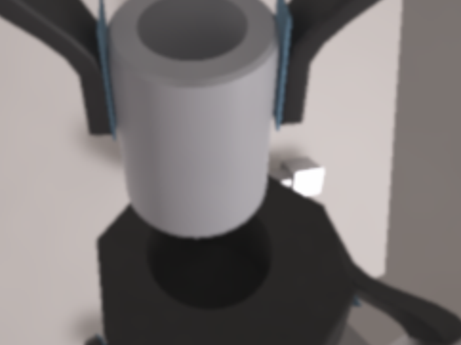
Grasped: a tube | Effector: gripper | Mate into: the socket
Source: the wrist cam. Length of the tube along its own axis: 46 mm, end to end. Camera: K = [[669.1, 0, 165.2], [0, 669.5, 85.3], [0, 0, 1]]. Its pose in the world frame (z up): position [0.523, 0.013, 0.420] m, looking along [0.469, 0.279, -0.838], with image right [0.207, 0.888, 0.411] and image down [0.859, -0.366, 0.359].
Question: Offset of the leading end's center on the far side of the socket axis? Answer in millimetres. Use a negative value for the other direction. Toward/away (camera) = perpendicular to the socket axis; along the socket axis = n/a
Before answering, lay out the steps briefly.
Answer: Leading end at (195, 177), socket at (208, 249)
Gap along the axis ≈ 29.7 mm
Pushed straight in, it lands at (197, 241)
Its miss has a component of 7.9 px to the far side
Scale that way ≈ 3.3 px/mm
Offset = 7.9 / 3.3 = 2.4 mm
Answer: 2.4
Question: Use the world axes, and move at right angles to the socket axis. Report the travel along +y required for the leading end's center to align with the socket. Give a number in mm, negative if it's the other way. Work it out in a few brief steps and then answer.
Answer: Move right ≈ 3.0 mm, along [0.16, 0.88, 0.44]
Move to the far side ≈ -2.4 mm, along [-0.30, 0.47, -0.83]
y: 3.0 × 0.88 + -2.4 × 0.47 = 1.5 mm
Answer: 1.5
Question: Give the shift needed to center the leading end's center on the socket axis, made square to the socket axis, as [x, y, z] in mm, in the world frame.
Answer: [1.2, 1.5, 3.3]
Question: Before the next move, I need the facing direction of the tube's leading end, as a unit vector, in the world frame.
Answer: [0.96, -0.04, -0.29]
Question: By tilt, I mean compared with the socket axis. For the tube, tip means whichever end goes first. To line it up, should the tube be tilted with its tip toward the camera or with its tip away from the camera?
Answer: Tilt it 4° with its tip away from the camera.
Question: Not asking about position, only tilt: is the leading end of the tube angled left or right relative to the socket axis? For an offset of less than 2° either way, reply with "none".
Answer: none
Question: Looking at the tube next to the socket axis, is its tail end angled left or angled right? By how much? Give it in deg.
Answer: 0°
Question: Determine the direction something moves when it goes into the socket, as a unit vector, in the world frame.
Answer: [0.94, 0.00, -0.34]
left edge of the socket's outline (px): (146, 249)
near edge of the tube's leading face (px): (196, 236)
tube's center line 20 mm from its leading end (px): (194, 119)
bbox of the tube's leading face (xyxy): [125, 127, 265, 236]
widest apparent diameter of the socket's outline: 126 px
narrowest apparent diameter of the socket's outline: 113 px
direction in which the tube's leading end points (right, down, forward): [0.04, 0.73, 0.68]
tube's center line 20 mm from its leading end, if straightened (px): (193, 124)
